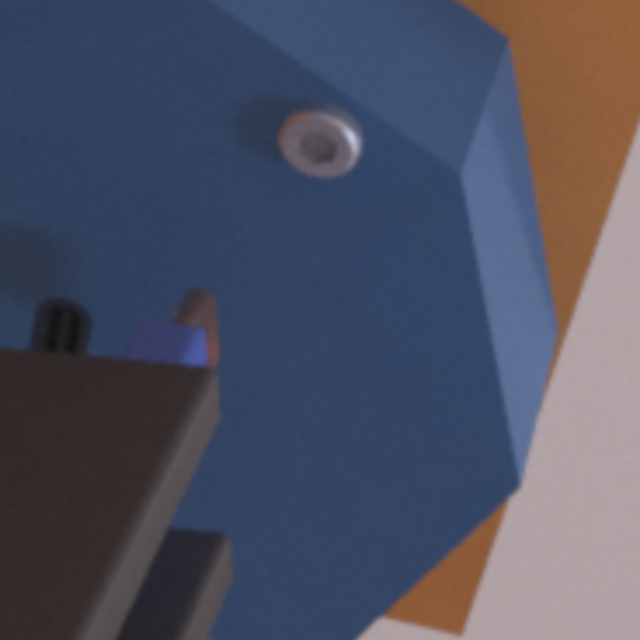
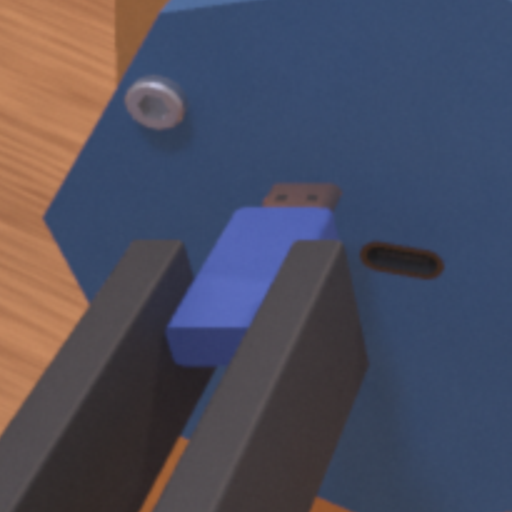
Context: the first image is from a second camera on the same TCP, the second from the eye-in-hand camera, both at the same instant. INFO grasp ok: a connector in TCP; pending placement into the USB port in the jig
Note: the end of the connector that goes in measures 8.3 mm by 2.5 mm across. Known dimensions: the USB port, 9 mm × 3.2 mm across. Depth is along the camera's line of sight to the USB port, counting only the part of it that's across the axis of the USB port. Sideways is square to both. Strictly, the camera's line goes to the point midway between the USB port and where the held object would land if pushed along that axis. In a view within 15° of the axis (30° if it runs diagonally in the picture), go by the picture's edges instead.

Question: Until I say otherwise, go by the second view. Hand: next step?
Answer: Turn the connector 13° clockwise, as seen from its back end. Shift the connector 14 mm right and 10 mm away from the camera. Then guide it straight in.
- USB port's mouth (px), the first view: (59, 343)
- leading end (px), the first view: (203, 325)
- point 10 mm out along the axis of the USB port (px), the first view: (18, 412)
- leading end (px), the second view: (307, 190)
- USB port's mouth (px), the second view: (402, 260)
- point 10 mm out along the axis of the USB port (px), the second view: (383, 309)
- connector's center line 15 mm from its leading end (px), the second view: (266, 267)
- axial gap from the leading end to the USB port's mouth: 6 mm
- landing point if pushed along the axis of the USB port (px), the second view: (320, 165)
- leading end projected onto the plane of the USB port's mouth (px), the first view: (221, 289)
